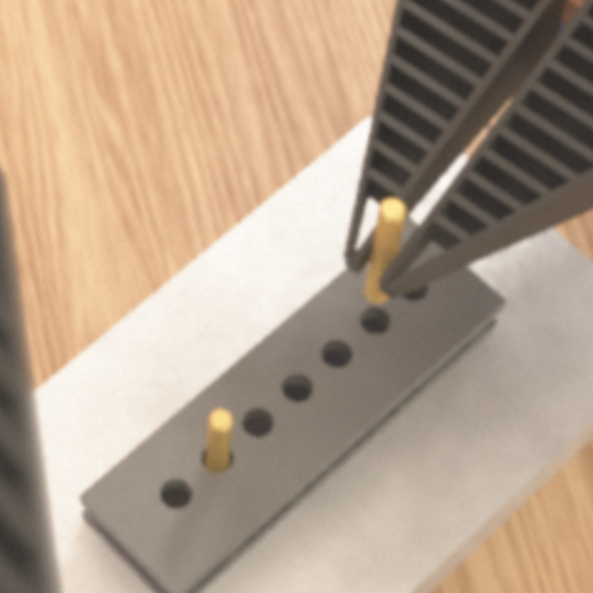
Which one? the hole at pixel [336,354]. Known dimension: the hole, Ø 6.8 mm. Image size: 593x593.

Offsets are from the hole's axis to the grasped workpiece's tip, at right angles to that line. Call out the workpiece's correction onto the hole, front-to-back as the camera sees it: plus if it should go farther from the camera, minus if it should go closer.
+3.7 mm
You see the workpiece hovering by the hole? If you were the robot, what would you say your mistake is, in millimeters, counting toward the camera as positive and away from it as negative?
+3.7 mm
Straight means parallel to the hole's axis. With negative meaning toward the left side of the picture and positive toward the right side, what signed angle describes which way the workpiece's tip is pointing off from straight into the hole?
+2.4°
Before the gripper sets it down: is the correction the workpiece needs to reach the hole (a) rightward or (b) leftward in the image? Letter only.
b
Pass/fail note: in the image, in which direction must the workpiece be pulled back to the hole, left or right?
Left
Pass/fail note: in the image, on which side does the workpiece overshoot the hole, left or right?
Right
